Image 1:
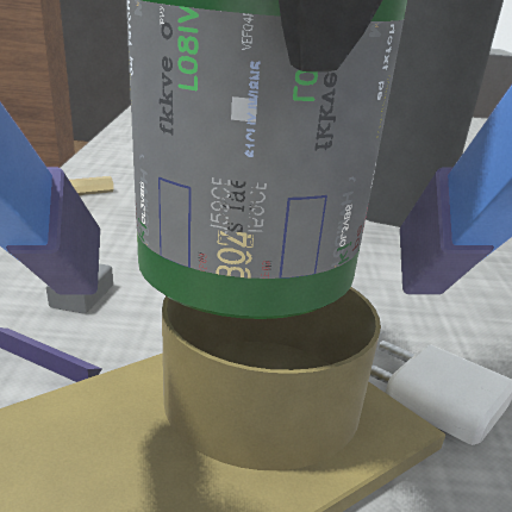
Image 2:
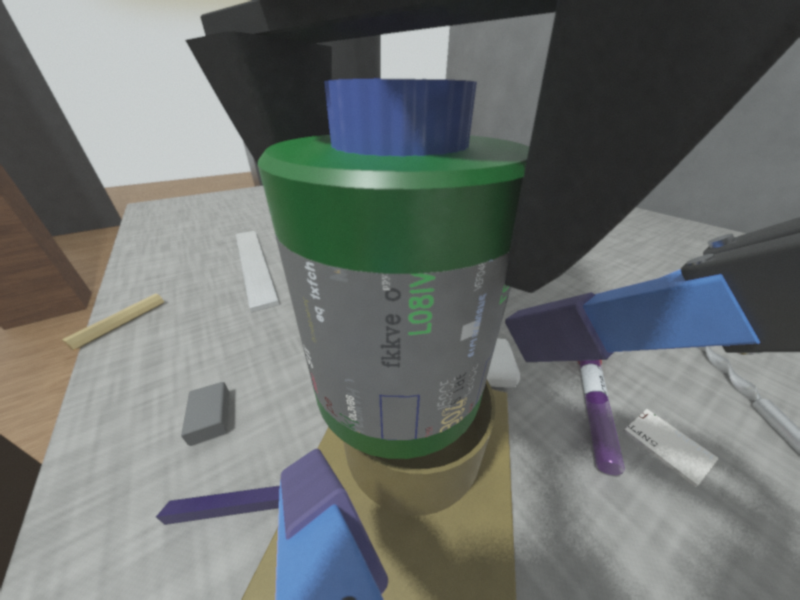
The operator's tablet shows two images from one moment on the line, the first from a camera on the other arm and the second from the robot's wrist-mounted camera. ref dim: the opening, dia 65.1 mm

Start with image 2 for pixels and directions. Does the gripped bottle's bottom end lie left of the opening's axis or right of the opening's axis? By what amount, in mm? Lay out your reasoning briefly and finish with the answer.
Leading end at [398, 379], opening at [415, 390]
Gap along the axis ≈ 13.1 mm
Pushed straight in, it lands at [397, 399]
Its miss has a component of 16.9 px left
Scale that way ≈ 2.31 px/mm
Offset = 16.9 / 2.31 = 7.3 mm
Answer: Left, 7.3 mm

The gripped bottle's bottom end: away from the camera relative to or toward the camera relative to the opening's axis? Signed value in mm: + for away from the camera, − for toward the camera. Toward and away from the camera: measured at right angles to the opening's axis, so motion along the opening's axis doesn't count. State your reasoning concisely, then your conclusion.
Image 2: leading end at [398, 379], opening at [415, 390]
Image 1: leading end at [246, 268], opening at [271, 309]
Let g be the gap along the axis, d the offset away from image 2's camera, and s the offset to the right in image 2
s ≈ -7.3 mm
In image 2 it looks 3.8 mm out along the axis: 0.61 g + 0.79 d + 0.04 s = 3.8
In image 1 it looks 11.5 mm out along the axis: 0.87 g + 0.4 d - 0.28 s = 11.5
Solving: g = 13.2 mm, d = -5.0 mm
Answer: -5.0
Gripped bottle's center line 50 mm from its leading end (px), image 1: [259, 86]
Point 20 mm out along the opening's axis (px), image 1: [277, 249]
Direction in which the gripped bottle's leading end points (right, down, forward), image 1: [-0.07, 0.82, 0.56]
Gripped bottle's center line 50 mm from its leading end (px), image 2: [399, 270]
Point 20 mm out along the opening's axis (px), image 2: [417, 358]
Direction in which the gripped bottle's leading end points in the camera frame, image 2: [0.00, 0.83, 0.56]
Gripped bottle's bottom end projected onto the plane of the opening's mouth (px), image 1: [243, 306]
